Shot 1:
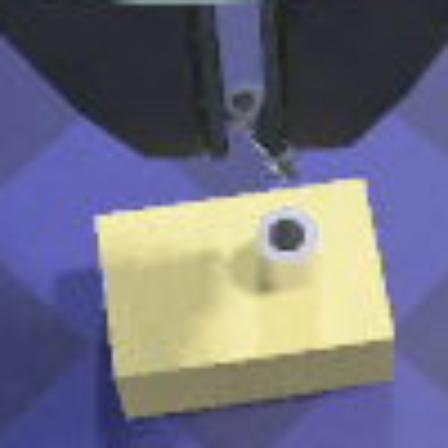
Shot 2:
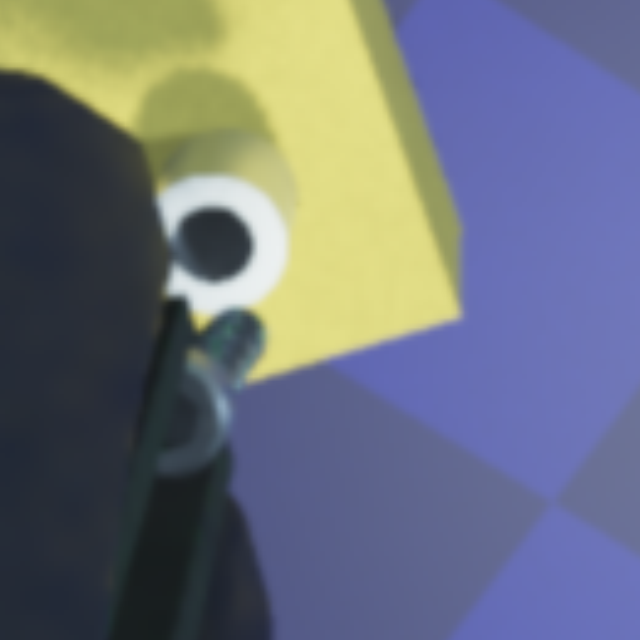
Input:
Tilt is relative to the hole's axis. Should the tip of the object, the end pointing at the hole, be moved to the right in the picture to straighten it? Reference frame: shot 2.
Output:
No
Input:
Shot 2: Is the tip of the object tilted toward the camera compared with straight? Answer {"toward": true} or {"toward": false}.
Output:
{"toward": false}
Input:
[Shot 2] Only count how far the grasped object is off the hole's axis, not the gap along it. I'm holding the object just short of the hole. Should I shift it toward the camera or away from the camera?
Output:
I should shift it away from the camera.
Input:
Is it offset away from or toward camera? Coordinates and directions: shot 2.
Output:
Toward
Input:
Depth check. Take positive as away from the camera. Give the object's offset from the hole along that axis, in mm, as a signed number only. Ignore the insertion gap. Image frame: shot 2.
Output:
-0.7
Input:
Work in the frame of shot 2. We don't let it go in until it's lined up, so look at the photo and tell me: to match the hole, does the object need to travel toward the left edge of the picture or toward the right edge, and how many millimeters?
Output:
Toward the left edge, 2.3 mm
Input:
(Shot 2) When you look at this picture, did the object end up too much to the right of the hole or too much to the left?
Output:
right
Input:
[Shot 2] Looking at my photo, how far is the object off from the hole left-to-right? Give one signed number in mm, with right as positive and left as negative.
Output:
+2.3 mm
